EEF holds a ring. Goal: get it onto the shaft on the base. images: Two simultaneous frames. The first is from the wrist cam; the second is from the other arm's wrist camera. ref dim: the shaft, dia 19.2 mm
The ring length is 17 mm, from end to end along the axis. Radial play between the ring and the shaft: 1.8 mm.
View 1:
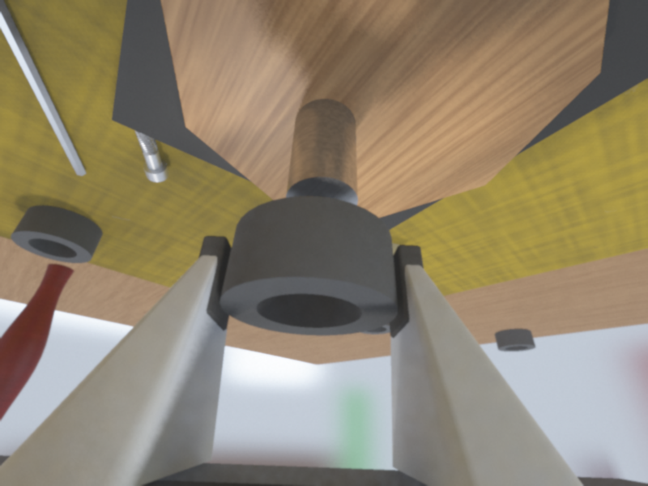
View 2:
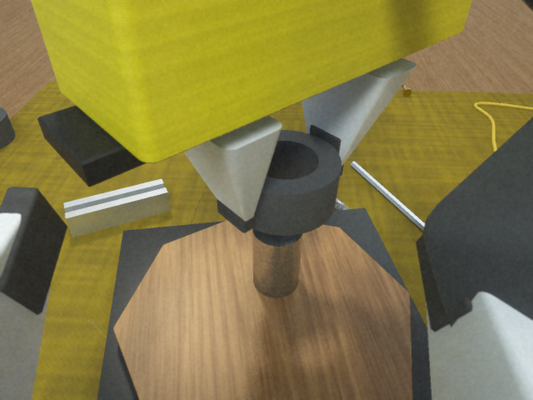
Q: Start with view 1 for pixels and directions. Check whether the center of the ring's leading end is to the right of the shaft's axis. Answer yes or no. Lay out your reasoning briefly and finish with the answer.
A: Leading end at (313, 244), shaft at (321, 201)
Gap along the axis ≈ 13.3 mm
Pushed straight on, it lands at (316, 201)
Its miss has a component of 5.7 px to the left
Scale that way ≈ 3.75 px/mm
Offset = 5.7 / 3.75 = 1.5 mm
Answer: No
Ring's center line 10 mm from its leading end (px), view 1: (311, 281)
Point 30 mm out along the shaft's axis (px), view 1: (316, 311)
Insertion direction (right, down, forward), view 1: [0.03, -0.86, 0.51]
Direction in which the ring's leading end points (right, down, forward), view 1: [0.04, -0.86, 0.51]
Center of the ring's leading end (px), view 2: (282, 199)
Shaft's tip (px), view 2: (277, 228)
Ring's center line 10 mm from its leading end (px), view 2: (283, 176)
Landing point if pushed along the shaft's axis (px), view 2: (280, 226)
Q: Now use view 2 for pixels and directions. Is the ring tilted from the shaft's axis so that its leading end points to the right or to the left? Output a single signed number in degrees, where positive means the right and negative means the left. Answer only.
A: 0
